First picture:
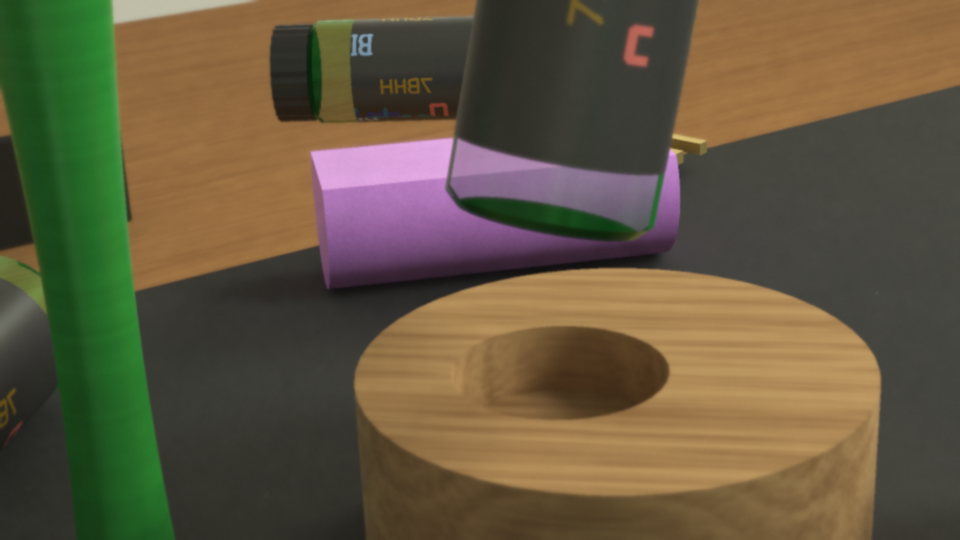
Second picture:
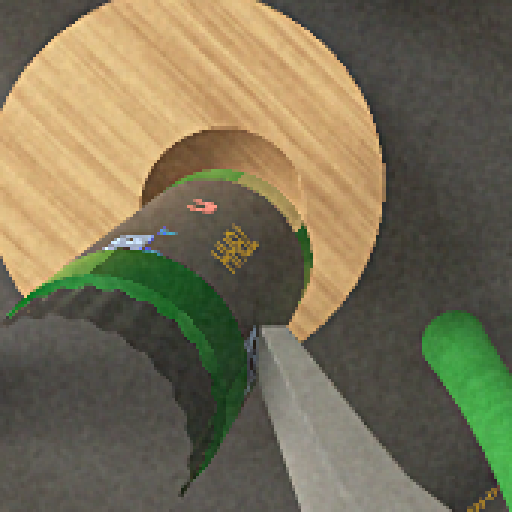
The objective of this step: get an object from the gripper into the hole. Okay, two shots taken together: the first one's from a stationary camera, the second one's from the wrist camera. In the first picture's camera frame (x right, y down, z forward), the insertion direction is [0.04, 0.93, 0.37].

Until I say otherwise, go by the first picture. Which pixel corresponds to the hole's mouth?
(559,370)
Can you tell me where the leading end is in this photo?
(547,218)
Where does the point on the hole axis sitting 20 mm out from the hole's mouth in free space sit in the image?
(557,257)
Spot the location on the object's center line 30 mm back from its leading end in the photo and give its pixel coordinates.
(581,31)
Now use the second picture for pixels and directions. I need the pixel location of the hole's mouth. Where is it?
(223,210)
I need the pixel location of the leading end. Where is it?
(227,252)
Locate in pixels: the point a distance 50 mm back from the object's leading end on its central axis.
(149,342)
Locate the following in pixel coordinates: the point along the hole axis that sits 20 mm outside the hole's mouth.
(226,233)
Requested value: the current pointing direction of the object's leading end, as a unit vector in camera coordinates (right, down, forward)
[0.32, -0.19, 0.93]
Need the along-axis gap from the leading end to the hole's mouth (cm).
2.61 cm
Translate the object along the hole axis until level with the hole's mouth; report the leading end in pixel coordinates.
(223,220)
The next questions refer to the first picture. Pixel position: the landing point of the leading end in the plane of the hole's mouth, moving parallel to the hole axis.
(551,365)
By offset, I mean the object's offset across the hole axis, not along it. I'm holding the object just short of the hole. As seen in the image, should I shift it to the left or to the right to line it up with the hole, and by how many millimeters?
To the right, 1.4 mm
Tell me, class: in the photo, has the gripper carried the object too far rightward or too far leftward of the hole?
It has carried it too far leftward.
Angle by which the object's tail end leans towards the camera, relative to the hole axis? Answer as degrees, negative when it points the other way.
-10
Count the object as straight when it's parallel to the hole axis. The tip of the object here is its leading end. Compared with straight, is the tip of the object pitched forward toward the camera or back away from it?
The tip is pitched forward toward the camera.
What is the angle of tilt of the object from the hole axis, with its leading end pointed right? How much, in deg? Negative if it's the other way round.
-12
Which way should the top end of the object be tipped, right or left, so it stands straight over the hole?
It should be tipped left.
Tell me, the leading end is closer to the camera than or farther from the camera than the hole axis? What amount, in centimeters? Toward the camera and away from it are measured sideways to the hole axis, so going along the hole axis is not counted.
farther, 0.18 cm
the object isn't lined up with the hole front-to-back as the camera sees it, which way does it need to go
forward, toward the camera
